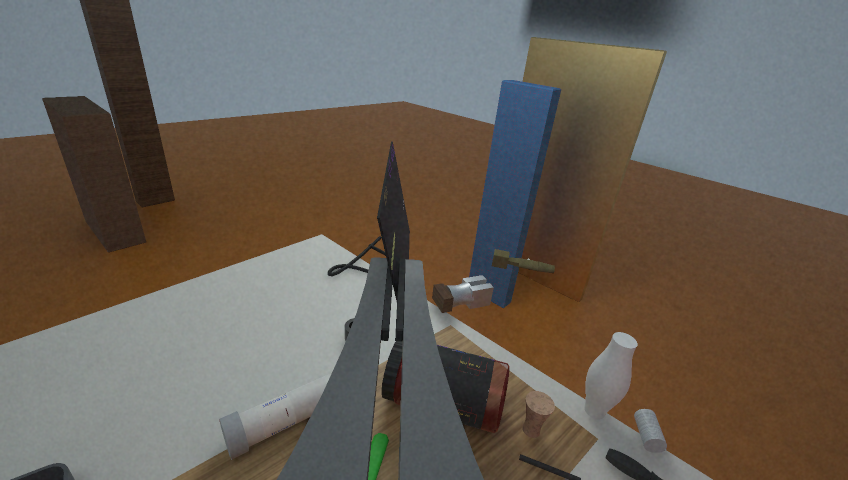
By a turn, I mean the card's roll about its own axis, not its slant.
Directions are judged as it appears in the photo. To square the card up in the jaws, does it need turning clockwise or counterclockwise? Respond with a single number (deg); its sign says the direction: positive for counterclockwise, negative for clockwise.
-13
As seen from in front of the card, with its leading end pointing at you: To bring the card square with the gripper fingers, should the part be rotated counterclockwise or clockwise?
counterclockwise
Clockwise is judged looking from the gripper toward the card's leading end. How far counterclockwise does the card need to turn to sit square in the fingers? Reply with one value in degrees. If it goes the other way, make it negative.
-13
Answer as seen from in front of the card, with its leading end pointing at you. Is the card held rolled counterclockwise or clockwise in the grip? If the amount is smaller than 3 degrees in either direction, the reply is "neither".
clockwise
